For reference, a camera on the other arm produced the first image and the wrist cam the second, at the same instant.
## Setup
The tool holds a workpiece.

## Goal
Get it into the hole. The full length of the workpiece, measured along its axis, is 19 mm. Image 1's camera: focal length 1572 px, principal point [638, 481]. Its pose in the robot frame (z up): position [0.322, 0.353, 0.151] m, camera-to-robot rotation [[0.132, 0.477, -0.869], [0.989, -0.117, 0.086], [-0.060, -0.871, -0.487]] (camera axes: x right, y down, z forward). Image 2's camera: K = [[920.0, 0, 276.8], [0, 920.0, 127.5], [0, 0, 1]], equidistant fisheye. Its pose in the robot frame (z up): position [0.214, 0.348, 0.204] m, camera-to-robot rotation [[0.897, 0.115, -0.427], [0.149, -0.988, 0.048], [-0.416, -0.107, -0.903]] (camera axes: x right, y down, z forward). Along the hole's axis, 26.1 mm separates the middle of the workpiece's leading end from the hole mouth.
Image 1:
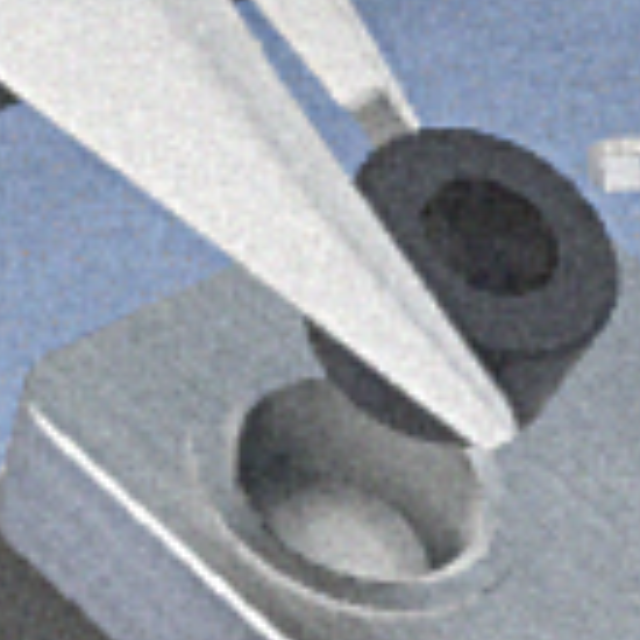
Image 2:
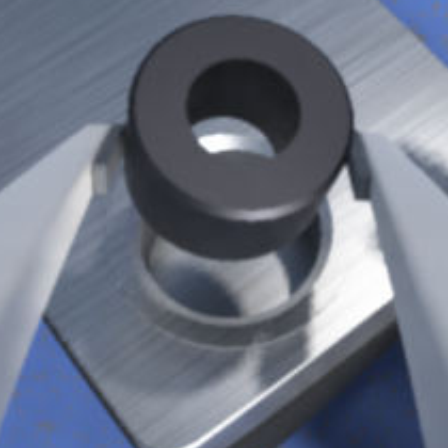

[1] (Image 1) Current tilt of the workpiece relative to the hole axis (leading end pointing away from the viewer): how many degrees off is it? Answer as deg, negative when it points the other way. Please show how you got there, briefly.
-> Leading end at [434, 330]
10 mm back along its center line: [463, 281]
If it were straight, that would be at [465, 272]
The difference has a component of 8.3 px toward the viewer
At about 5.42 px/mm, that's 8.3 / 5.42 = 1.5 mm
Its rear end leans asin(1.5 / 10) = 9° that way, so its leading end points away from the viewer
So: 9
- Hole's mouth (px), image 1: [368, 465]
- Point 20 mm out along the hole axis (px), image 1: [420, 364]
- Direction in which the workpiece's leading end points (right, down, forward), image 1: [-0.43, 0.48, 0.76]
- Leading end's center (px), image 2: [226, 163]
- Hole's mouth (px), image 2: [229, 226]
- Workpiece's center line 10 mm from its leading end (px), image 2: [234, 136]
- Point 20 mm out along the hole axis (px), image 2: [227, 178]
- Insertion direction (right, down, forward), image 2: [-0.03, 0.49, 0.87]
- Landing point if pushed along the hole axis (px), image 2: [228, 228]
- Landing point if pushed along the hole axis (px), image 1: [365, 464]
